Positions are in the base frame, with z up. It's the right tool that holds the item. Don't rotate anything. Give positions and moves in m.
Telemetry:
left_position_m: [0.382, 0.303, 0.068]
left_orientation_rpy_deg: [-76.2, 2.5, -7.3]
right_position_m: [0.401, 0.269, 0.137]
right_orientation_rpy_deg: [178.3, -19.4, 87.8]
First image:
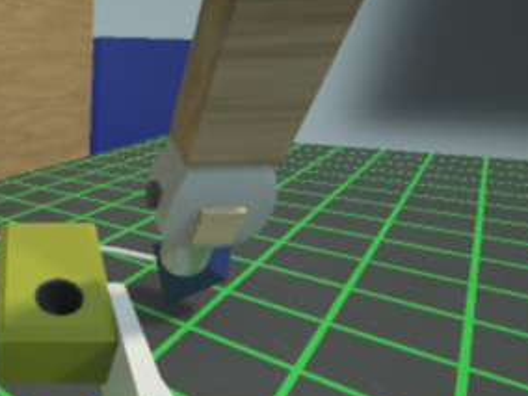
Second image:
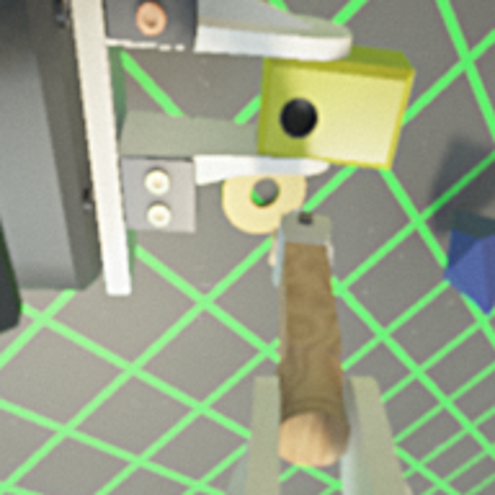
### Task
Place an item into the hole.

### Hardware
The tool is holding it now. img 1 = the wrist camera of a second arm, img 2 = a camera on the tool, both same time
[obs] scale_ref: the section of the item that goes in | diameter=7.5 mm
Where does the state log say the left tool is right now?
[0.382, 0.303, 0.068]
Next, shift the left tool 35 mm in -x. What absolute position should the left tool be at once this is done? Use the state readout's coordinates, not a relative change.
[0.347, 0.303, 0.068]
